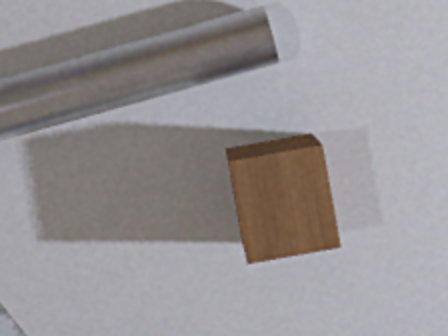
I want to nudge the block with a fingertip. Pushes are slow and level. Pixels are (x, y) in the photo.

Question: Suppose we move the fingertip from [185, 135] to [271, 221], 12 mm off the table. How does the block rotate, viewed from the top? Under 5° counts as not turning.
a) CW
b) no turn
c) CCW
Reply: c
